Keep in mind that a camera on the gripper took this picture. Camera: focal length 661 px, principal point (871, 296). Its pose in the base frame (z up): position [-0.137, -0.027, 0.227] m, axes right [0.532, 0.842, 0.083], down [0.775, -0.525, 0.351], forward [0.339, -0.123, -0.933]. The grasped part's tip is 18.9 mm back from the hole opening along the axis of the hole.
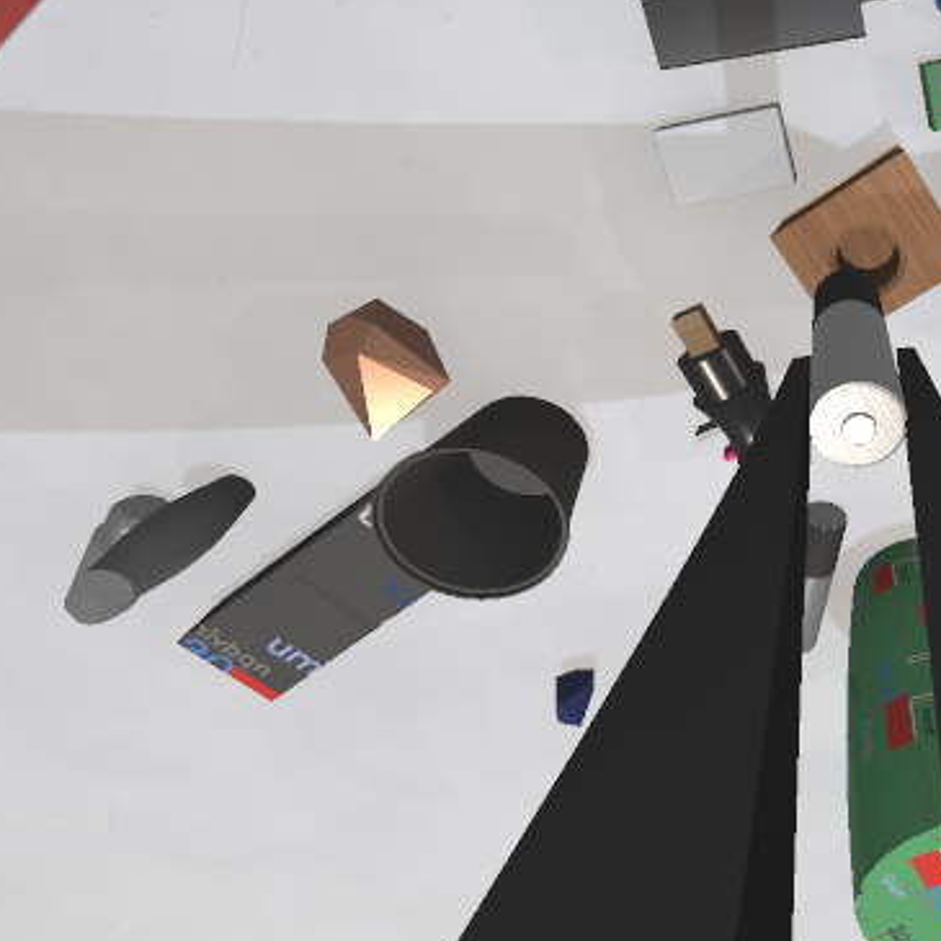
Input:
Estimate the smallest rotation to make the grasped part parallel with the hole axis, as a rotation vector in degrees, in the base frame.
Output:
[-1, -7, 0]
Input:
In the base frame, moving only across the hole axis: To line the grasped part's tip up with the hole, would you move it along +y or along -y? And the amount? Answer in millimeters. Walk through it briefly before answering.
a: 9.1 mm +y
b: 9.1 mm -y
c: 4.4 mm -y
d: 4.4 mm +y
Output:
Move right ≈ 6.0 mm, along [0.53, 0.84, 0.07]
Move down in the image ≈ -7.5 mm, along [0.84, -0.54, 0.11]
y: 6.0 × 0.84 + -7.5 × -0.54 = 9.1 mm
So: a
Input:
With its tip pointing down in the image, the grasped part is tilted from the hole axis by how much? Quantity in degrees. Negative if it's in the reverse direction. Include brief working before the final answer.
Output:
Tip at (846, 300)
50 mm back along its center line: (855, 387)
If it were straight, that would be at (841, 363)
The difference has a component of 24.5 px down in the image
At about 4.62 px/mm, that's 24.5 / 4.62 = 5.3 mm
Its tail end leans asin(5.3 / 50) = 6° that way, so its tip points up in the image
So: -6
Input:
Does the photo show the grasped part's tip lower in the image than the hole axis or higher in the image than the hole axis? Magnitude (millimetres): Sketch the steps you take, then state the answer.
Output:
Tip at (846, 300), hole at (867, 260)
Gap along the axis ≈ 18.9 mm
Pushed straight in, it lands at (848, 284)
Its miss has a component of 24.1 px down in the image
Scale that way ≈ 3.24 px/mm
Offset = 24.1 / 3.24 = 7.4 mm
So: 7.4 mm lower
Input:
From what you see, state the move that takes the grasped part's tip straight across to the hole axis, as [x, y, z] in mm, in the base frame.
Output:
[-3.0, 9.0, -0.4]
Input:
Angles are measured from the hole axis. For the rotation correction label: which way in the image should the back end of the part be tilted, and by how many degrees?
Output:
Left, 3°
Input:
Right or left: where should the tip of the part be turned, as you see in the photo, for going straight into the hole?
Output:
right
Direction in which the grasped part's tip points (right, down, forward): [-0.07, -0.35, 0.93]
